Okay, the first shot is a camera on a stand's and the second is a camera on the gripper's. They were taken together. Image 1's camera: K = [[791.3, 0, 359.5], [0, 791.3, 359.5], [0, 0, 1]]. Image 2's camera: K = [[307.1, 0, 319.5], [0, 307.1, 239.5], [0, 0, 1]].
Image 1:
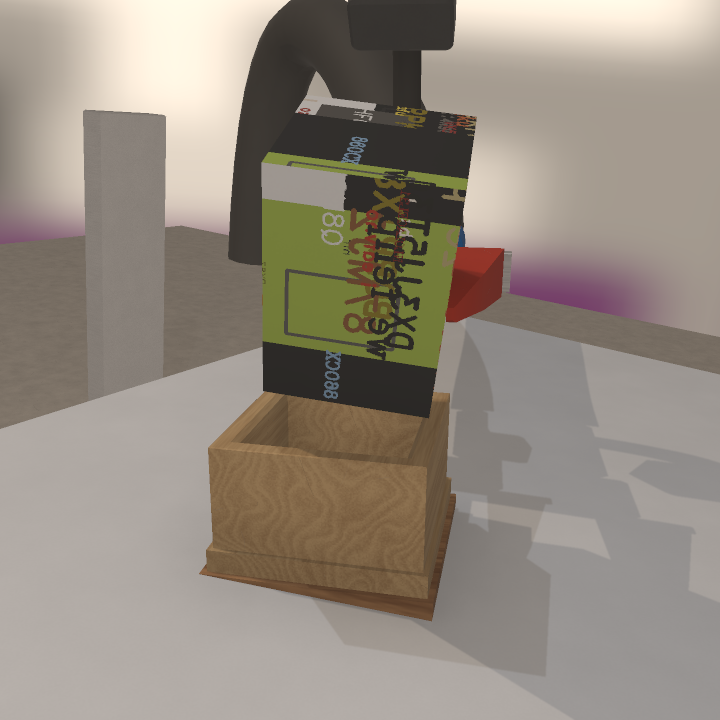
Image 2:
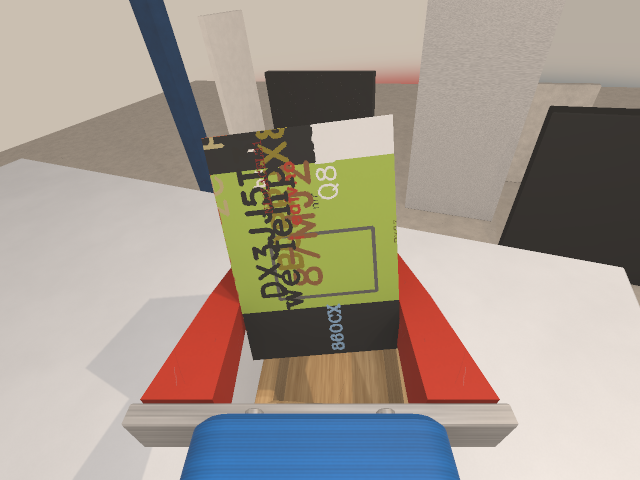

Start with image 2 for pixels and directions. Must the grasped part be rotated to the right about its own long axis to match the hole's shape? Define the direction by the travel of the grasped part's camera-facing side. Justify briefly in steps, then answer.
Across its leading end, its midline runs from (266, 318) to (386, 307)
Matched to the hole, that would run from (267, 316) to (387, 309)
So it's rolled about 3° to the right
Final answer: no

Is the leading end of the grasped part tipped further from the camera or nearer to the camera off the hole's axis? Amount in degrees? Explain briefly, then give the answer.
If it were straight, the grasped part would be seen about 37° from end-on
It's seen about 57° from end-on
Its back end leans 57 - 37 = 20° further from the camera, so its leading end points nearer to the camera
Final answer: nearer, 20 deg

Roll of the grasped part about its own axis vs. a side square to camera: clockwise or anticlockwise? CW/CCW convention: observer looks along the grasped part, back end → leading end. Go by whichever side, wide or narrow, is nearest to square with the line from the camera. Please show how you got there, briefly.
Across its leading end, its midline runs from (266, 318) to (386, 307)
Square to the camera, that would run from (265, 320) to (385, 305)
So it's rolled about 4° clockwise
Final answer: clockwise

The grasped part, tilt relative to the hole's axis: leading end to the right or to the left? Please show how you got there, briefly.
Leading end at (326, 312)
50 mm back along its center line: (313, 214)
If it were straight, that would be at (327, 232)
The difference has a component of 17.0 px to the left
At about 2.44 px/mm, that's 17.0 / 2.44 = 7.0 mm
Its back end leans asin(7.0 / 50) = 8° that way, so its leading end points to the right
Final answer: right
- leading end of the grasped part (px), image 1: (359, 355)
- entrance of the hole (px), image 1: (340, 417)
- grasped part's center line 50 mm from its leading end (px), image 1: (369, 238)
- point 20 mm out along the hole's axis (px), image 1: (340, 368)
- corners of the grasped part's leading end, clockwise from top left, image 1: (300, 302), (443, 323), (428, 418), (262, 391)
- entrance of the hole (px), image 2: (338, 342)
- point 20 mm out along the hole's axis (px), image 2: (340, 320)
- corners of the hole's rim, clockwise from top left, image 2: (289, 296), (389, 300), (405, 406), (272, 398)
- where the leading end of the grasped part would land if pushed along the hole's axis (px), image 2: (325, 342)
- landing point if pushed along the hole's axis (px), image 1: (358, 418)

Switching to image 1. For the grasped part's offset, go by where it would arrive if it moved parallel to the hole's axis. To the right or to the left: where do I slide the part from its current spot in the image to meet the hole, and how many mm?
To the left, 7.1 mm
